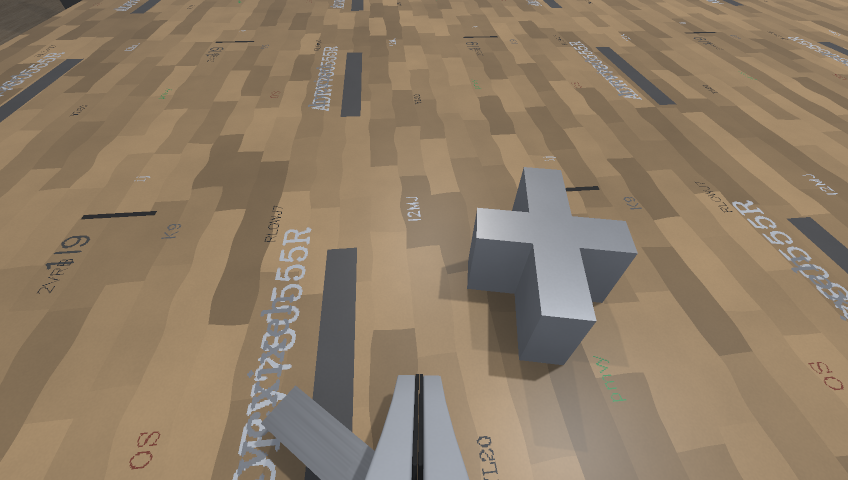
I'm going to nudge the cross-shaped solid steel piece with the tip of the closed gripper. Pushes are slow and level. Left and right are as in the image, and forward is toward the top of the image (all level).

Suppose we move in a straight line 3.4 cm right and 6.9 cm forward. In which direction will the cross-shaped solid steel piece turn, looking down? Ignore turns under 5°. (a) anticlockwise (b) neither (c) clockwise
c
